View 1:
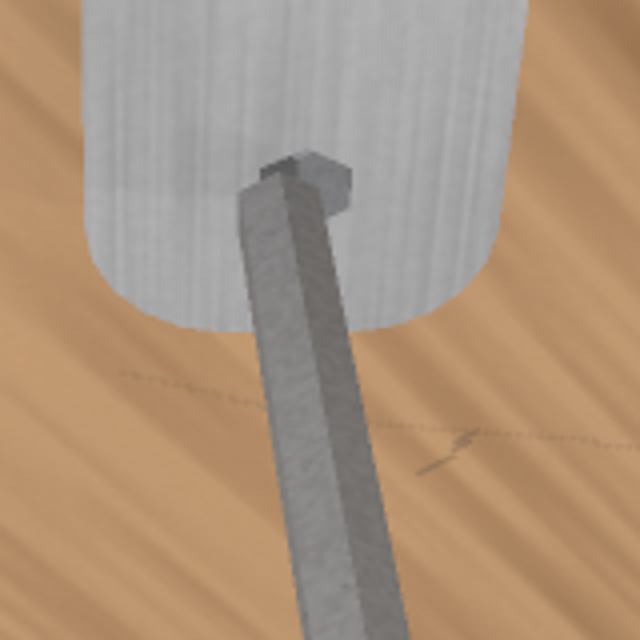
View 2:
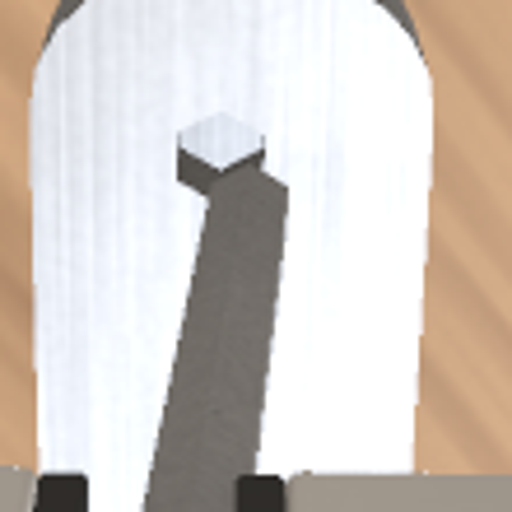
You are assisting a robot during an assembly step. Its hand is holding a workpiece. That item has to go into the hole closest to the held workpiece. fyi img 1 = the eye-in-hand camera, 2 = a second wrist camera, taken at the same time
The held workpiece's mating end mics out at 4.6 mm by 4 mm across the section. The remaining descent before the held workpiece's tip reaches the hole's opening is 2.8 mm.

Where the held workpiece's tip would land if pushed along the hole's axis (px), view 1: [274, 167]
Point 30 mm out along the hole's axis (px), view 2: [214, 410]

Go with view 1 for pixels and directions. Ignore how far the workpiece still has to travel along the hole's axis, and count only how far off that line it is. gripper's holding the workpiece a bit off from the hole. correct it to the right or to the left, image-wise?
to the right

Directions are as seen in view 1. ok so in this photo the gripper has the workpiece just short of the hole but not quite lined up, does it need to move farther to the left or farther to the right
farther to the right
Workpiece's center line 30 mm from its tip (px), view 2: [201, 494]

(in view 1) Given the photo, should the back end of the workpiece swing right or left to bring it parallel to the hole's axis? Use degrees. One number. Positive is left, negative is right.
+4

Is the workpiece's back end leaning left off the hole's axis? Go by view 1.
No
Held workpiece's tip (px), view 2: [249, 202]
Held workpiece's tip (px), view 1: [277, 204]
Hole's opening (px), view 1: [305, 189]
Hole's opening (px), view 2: [220, 157]

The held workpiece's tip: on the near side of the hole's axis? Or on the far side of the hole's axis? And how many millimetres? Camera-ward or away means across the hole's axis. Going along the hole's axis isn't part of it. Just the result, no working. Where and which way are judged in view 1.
Near side, 1.6 mm

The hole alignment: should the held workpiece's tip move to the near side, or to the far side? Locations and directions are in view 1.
Far side
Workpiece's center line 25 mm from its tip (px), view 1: [346, 584]
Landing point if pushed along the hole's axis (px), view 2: [249, 183]
